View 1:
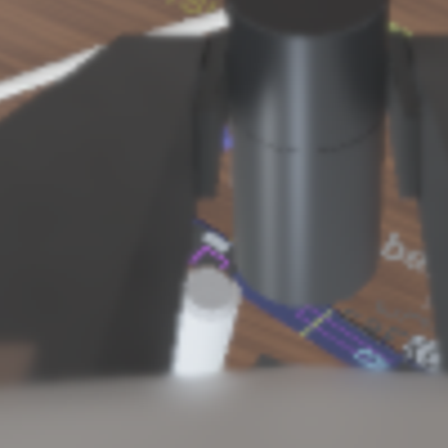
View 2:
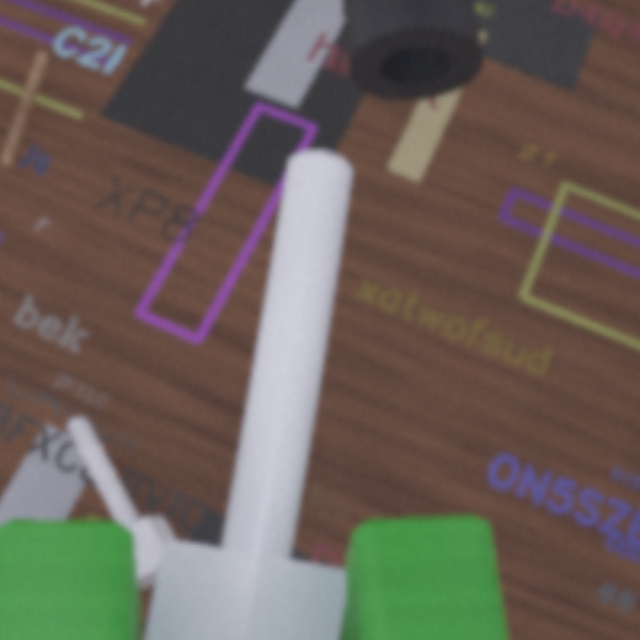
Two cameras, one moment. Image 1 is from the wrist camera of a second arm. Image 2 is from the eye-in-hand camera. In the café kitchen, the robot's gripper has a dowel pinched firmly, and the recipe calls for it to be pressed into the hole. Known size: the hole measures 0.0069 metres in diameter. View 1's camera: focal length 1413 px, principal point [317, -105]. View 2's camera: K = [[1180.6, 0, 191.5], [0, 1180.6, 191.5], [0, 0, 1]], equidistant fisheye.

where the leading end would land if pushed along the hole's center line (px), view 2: [317, 81]
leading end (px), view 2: [321, 159]
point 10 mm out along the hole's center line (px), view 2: [425, 158]
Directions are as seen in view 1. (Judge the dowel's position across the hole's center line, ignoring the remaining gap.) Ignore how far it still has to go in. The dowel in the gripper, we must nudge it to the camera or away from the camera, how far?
To the camera, 3.4 mm.
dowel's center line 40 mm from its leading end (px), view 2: [248, 590]
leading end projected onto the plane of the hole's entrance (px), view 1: [206, 225]
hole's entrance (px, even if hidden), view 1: [307, 250]
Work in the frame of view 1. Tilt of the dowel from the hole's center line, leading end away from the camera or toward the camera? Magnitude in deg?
toward, 9°
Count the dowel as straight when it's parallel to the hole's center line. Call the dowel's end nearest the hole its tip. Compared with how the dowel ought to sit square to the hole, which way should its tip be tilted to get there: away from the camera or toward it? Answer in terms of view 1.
Away from the camera
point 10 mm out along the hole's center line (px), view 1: [307, 324]
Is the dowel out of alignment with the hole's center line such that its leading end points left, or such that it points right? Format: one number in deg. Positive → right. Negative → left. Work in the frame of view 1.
+10
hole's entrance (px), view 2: [415, 66]
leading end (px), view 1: [210, 289]
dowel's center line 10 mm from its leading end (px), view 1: [196, 344]
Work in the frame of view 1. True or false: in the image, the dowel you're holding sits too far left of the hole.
True
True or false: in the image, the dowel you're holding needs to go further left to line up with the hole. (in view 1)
False
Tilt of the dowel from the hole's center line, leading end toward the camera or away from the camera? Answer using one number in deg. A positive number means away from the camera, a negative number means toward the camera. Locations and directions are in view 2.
-7
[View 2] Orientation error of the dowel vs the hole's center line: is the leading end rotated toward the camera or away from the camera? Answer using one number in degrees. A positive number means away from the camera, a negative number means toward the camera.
-7
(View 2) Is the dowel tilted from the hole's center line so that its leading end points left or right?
right
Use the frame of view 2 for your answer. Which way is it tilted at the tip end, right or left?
right
